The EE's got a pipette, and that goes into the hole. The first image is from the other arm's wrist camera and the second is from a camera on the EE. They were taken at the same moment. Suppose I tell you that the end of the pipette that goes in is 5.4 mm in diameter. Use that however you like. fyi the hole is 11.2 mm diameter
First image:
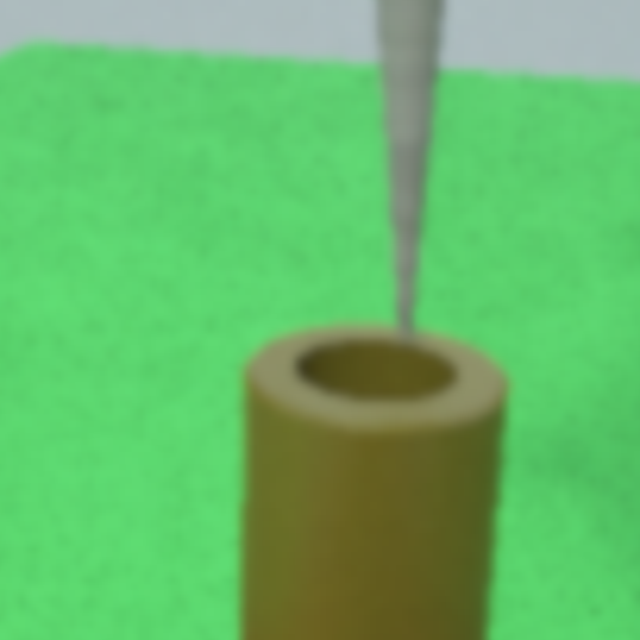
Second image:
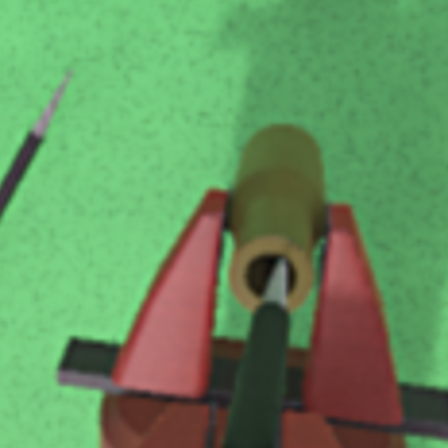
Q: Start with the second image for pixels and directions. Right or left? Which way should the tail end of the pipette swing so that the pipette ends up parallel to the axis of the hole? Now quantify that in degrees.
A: right, 2°

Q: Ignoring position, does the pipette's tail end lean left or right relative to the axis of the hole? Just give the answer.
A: left

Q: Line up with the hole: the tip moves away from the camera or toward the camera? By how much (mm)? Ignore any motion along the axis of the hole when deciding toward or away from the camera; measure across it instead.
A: away, 4.1 mm

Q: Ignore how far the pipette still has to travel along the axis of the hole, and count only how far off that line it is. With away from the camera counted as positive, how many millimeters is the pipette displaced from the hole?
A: -4.1 mm
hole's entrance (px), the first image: (376, 369)
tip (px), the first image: (405, 332)
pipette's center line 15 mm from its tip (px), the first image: (408, 124)
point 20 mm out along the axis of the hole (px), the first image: (390, 78)
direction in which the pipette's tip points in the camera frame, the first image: [0.01, 0.96, 0.29]
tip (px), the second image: (281, 261)
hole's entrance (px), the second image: (270, 277)
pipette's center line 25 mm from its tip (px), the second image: (273, 309)
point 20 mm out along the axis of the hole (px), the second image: (266, 315)
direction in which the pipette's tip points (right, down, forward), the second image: [0.15, -0.23, 0.96]
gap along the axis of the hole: 1.1 mm
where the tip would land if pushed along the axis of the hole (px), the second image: (282, 259)
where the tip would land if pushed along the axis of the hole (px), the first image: (404, 347)

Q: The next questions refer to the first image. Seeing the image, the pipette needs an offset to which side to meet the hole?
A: The left

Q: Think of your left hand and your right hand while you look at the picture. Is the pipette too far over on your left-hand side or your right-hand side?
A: It's too far over on the right-hand side.
